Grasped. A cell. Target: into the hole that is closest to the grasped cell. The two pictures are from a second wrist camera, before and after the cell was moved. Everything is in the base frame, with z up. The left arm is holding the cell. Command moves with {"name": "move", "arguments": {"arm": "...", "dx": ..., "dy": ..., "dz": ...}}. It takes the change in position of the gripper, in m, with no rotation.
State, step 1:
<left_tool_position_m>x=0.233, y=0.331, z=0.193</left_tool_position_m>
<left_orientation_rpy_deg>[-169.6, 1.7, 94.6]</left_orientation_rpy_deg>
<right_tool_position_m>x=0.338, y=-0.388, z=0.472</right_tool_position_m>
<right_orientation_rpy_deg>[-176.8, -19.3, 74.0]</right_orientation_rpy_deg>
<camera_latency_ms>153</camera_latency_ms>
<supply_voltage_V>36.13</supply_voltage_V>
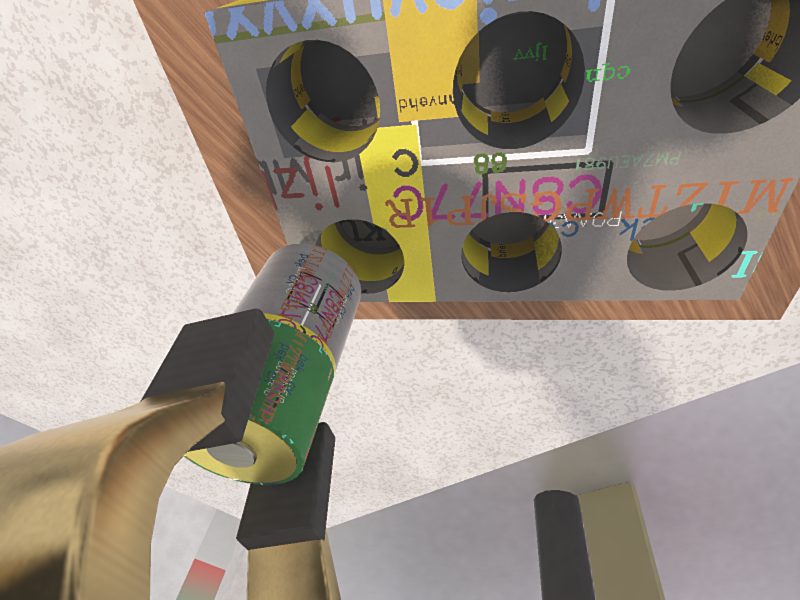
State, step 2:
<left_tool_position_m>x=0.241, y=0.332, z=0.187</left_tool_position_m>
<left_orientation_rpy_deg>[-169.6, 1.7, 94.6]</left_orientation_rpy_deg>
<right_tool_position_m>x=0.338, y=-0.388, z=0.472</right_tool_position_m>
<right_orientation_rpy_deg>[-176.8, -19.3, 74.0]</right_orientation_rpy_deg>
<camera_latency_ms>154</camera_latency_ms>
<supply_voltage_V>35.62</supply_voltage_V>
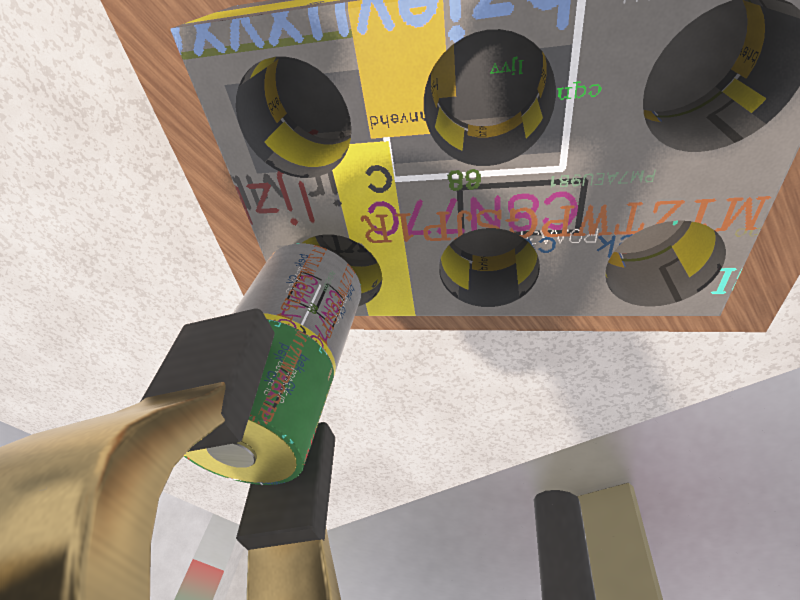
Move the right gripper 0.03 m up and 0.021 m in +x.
{"name": "move", "arguments": {"arm": "right", "dx": 0.021, "dy": 0.000, "dz": 0.030}}

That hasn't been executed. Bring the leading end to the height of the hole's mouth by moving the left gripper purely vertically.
{"name": "move", "arguments": {"arm": "left", "dx": 0.000, "dy": 0.000, "dz": -0.013}}

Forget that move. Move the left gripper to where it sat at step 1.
{"name": "move", "arguments": {"arm": "left", "dx": -0.008, "dy": -0.001, "dz": 0.006}}
